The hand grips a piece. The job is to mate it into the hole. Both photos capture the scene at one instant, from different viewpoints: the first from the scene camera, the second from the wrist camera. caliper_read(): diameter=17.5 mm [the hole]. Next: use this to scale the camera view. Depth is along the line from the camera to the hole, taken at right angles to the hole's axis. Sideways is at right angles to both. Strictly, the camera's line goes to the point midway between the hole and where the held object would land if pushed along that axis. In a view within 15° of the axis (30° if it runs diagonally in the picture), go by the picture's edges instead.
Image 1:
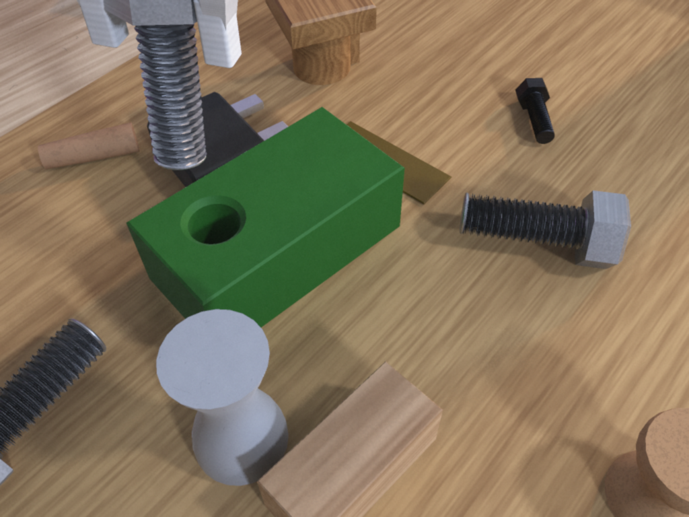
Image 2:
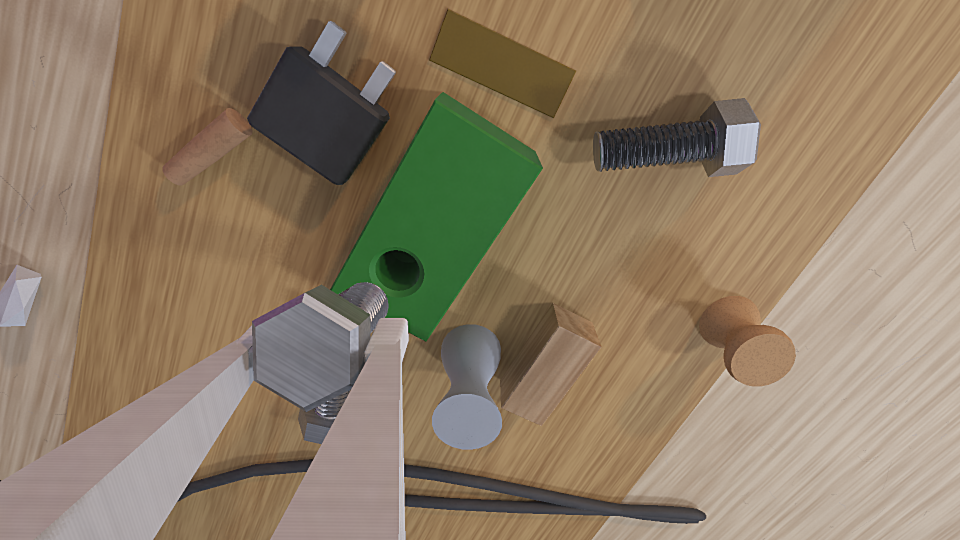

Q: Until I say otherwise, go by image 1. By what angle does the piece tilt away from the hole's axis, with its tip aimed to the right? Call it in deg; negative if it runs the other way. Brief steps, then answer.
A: Tip at (180, 157)
30 mm back along its center line: (169, 60)
If it were straight, that would be at (156, 75)
The difference has a component of 15.9 px to the right
At about 3.81 px/mm, that's 15.9 / 3.81 = 4.2 mm
Its rear end leans asin(4.2 / 30) = 8° that way, so its tip points to the left
Answer: -8
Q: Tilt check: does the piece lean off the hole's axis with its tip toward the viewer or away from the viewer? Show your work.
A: Tip at (180, 157)
30 mm back along its center line: (169, 60)
If it were straight, that would be at (156, 75)
The difference has a component of 16.1 px away from the viewer
At about 2.28 px/mm, that's 16.1 / 2.28 = 7.1 mm
Its rear end leans asin(7.1 / 30) = 14° that way, so its tip points toward the viewer
Answer: toward
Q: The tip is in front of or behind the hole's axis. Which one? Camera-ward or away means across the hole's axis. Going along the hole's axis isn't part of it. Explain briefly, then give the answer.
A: Image 1: tip at (180, 157), hole at (213, 219)
Image 2: tip at (366, 304), hole at (396, 272)
Let g be the gap along the axis, d the offset away from image 1's camera, and s the offset to the right in image 1
s ≈ -4.8 mm
In image 1 it looks 20.1 mm out along the axis: 0.67 g + 0.74 d + 0.01 s = 20.1
In image 2 it looks 13.7 mm out along the axis: 0.44 g - 0.47 d - 0.76 s = 13.7
Solving: g = 26.4 mm, d = 3.3 mm
Answer: behind
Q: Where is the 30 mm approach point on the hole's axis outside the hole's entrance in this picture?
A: (196, 152)
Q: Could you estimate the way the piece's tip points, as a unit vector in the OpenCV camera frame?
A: [-0.05, 0.79, 0.61]
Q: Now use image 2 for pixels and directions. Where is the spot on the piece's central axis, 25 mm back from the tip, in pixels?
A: (344, 322)
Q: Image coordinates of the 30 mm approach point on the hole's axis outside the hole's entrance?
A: (381, 309)
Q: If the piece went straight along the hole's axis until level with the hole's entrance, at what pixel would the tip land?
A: (381, 272)
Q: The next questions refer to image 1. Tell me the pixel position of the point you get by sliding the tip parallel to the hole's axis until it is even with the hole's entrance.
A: (196, 215)
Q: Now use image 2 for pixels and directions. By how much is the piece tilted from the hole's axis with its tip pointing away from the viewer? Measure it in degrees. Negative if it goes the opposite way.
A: 14
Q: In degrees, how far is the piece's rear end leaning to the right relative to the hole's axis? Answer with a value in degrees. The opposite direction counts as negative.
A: -8
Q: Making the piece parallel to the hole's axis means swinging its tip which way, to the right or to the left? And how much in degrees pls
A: 8° left
